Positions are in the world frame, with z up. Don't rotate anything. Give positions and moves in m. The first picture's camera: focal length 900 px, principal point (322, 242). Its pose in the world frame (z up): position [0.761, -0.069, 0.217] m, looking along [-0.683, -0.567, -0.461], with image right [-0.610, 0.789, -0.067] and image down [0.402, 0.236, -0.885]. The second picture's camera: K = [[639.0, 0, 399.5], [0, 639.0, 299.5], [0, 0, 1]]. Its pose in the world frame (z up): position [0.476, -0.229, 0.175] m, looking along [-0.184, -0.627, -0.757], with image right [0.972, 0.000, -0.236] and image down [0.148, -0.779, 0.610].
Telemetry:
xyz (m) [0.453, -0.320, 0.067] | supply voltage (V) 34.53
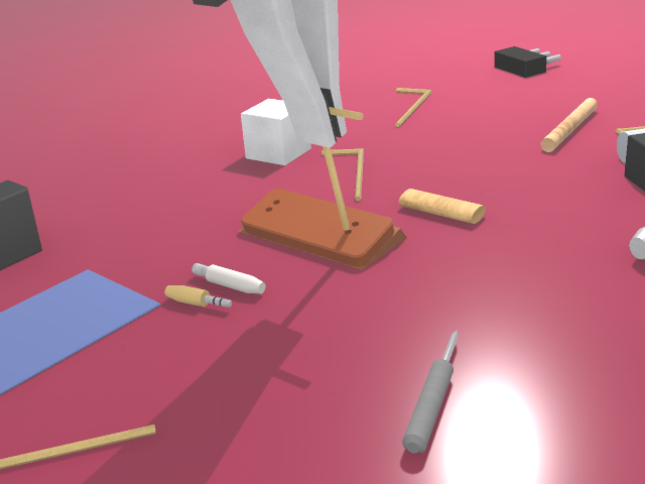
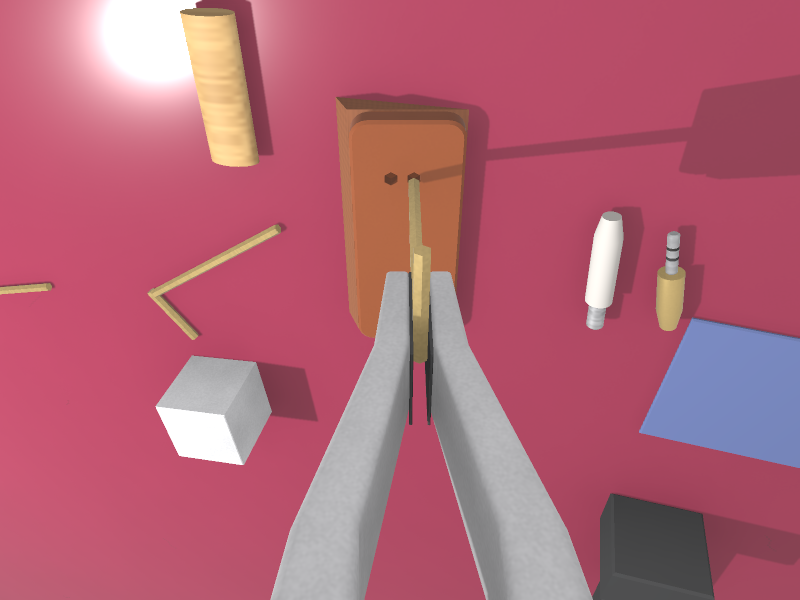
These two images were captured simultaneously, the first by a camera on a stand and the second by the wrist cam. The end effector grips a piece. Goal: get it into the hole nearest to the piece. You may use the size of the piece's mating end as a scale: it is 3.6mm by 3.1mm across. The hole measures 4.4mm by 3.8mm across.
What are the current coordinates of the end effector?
[0.453, -0.320, 0.067]
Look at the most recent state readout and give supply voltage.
34.53 V
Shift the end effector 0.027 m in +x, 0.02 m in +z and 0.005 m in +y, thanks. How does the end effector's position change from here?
[0.027, 0.005, 0.020]
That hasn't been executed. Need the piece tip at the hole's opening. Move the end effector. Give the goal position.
[0.453, -0.320, 0.065]
